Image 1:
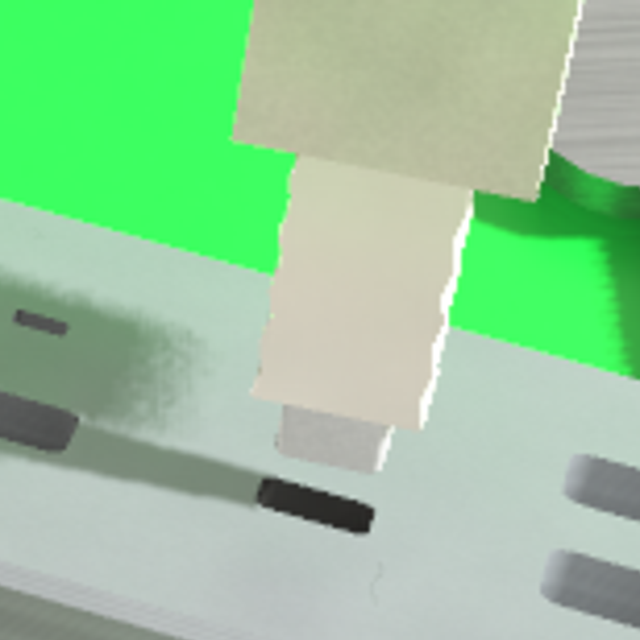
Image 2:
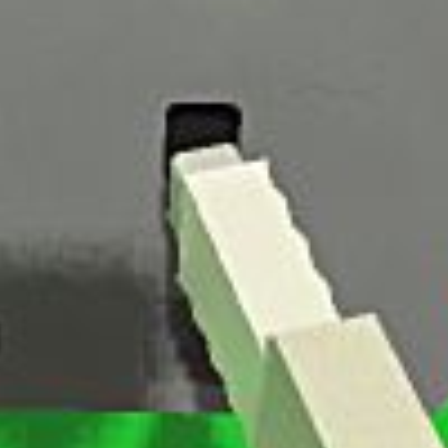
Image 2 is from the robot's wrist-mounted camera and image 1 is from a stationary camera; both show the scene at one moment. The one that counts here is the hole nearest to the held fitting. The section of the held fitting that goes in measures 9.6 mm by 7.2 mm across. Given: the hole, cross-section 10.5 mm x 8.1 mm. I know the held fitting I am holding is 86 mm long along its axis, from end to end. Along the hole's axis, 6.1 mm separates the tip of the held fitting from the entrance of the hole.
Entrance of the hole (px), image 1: [315, 505]
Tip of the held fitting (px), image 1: [333, 442]
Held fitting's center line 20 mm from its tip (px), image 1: [368, 260]
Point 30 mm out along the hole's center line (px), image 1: [411, 192]
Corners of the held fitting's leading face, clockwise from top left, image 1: [289, 408], [390, 429], [377, 475], [275, 454]
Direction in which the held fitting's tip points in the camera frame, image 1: [-0.04, 0.67, 0.74]
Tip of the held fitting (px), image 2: [201, 181]
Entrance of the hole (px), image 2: [202, 143]
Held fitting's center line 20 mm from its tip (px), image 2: [263, 318]
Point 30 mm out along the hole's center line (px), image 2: [203, 339]
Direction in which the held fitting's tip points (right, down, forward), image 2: [-0.28, -0.77, 0.57]
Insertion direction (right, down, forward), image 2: [0.03, -0.75, 0.66]
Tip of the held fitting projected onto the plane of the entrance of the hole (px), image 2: [200, 145]
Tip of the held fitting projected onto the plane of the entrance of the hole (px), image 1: [313, 504]
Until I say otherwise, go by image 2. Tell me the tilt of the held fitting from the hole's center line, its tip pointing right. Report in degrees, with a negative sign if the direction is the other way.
-17.7
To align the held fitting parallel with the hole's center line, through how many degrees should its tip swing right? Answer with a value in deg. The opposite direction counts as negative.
17.7
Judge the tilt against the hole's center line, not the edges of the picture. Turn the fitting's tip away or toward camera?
away
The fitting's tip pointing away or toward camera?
toward
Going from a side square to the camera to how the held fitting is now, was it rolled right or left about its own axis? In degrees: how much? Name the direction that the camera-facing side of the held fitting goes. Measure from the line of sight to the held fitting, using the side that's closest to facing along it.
Right, 20.3°
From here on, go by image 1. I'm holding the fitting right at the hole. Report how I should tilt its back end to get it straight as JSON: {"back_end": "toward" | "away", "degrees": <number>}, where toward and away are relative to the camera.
{"back_end": "away", "degrees": 17.9}
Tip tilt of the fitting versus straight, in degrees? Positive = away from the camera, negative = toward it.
+17.9°
